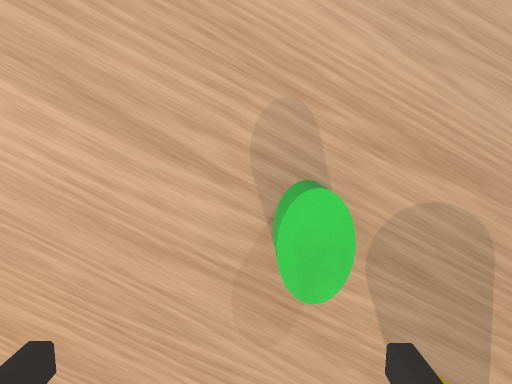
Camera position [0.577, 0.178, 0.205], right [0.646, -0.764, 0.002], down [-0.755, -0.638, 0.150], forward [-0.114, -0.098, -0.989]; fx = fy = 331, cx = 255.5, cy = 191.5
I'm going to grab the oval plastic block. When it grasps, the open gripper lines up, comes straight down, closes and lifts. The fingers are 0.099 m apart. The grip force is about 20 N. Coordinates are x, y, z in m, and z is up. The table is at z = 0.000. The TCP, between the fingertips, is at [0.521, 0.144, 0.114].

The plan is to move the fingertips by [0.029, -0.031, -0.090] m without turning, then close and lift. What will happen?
It's held firmly, and lifts cleanly.
